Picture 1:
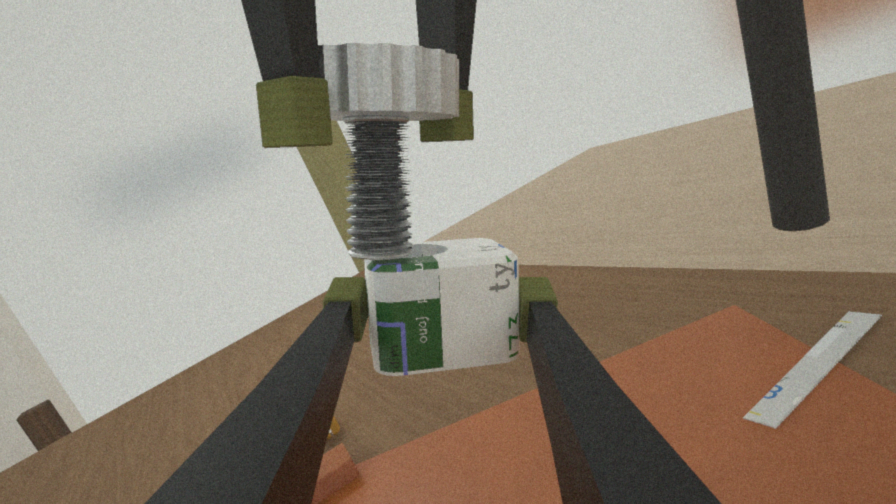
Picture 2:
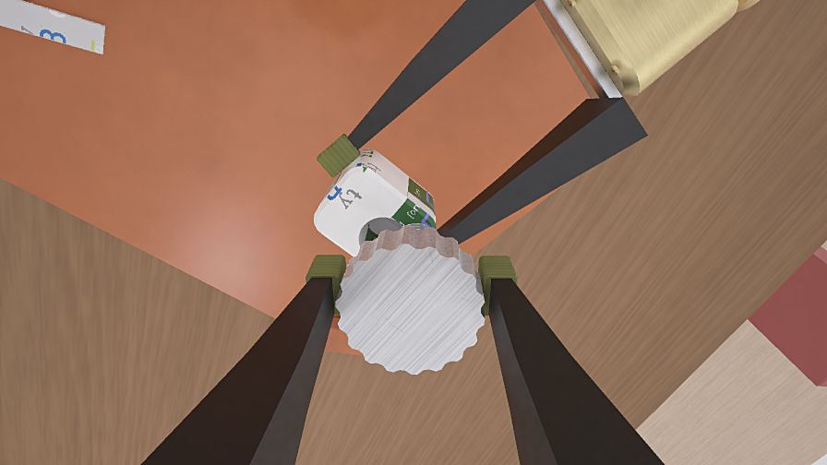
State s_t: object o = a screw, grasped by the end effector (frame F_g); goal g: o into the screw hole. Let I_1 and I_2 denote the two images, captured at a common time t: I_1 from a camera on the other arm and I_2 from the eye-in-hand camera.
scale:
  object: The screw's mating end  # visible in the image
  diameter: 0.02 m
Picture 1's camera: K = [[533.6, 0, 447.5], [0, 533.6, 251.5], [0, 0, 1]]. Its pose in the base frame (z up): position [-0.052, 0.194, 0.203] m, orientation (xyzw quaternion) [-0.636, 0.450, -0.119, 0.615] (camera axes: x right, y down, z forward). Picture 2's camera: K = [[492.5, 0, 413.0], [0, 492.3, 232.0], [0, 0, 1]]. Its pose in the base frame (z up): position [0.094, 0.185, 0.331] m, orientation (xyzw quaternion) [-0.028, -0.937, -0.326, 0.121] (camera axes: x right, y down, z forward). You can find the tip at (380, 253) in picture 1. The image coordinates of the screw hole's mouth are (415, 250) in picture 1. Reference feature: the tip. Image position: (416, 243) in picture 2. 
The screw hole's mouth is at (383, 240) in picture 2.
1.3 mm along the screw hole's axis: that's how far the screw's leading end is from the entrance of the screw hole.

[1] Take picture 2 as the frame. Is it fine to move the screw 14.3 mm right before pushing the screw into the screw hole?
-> Not yet. That move goes the wrong way. Move the screw 14.3 mm left. Then guide it straight in.
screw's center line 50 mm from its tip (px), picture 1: (375, 81)
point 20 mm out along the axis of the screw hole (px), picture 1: (411, 187)
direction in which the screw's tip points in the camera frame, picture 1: [0.01, 0.98, 0.18]
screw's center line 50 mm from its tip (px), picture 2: (410, 303)
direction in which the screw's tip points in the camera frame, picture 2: [0.04, -0.37, 0.93]
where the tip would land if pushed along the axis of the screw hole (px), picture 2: (416, 242)
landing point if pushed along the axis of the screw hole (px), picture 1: (380, 258)

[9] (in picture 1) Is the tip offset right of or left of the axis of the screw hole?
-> left

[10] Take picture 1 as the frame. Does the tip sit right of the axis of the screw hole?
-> no

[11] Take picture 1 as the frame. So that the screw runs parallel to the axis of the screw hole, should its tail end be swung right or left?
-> left
